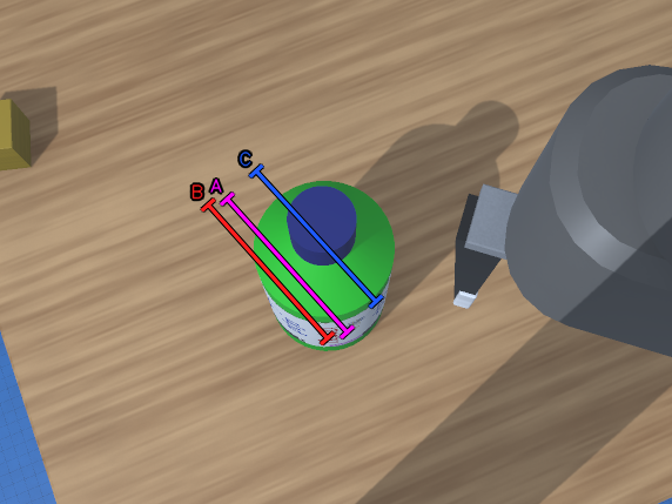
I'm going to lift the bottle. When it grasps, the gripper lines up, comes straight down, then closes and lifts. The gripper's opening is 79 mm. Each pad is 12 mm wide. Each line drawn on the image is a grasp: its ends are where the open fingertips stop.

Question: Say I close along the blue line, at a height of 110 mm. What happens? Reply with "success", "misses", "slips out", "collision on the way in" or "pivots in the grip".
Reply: success
